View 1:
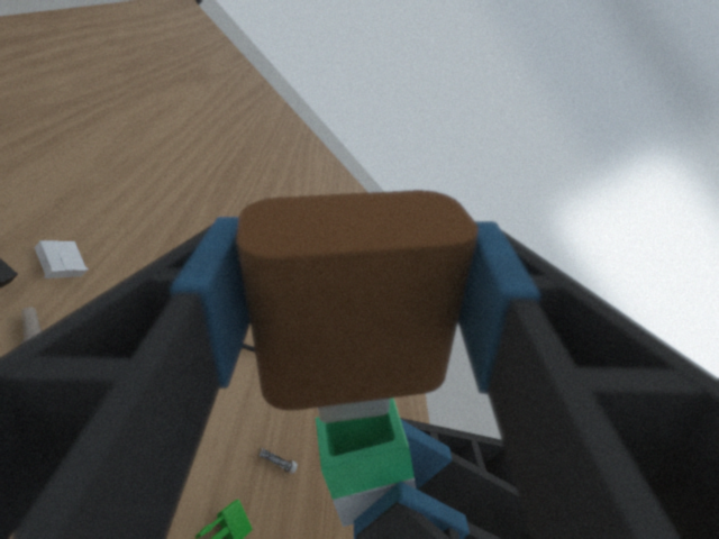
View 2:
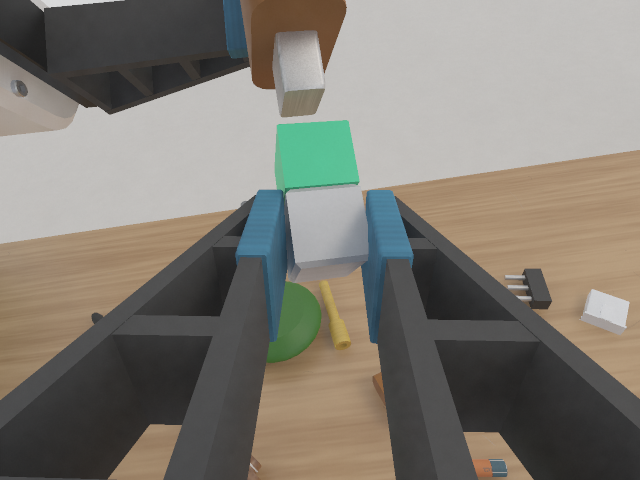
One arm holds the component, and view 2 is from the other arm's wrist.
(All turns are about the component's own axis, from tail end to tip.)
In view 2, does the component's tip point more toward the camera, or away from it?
Toward
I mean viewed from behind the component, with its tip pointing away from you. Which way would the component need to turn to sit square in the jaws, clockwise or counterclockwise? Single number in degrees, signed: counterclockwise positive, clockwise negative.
-11
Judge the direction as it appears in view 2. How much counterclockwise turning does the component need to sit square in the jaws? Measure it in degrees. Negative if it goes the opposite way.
11
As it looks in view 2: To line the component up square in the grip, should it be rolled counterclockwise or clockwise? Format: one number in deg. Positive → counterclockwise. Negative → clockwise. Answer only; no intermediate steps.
11
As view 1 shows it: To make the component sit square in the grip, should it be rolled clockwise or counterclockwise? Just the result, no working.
Clockwise
